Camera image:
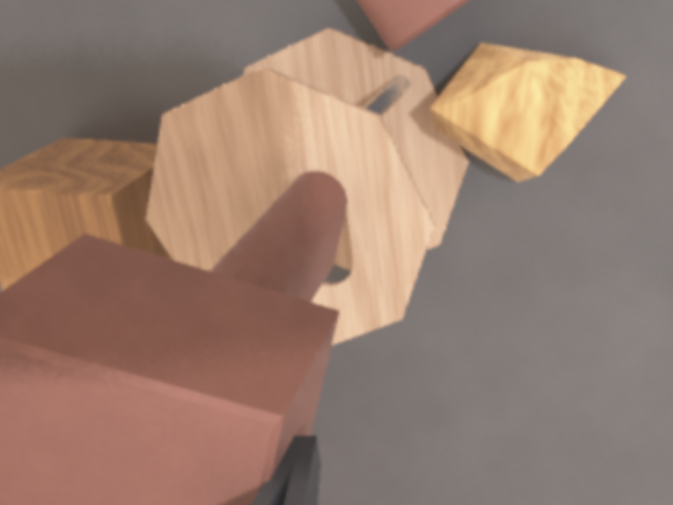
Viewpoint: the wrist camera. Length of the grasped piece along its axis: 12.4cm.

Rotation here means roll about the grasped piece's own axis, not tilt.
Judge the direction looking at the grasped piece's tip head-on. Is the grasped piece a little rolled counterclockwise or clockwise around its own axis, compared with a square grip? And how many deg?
Counterclockwise, 19 degrees
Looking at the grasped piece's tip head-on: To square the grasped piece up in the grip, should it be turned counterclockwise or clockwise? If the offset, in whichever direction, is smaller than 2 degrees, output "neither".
Clockwise
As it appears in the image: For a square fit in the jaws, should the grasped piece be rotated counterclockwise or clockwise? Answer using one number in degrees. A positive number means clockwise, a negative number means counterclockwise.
-19
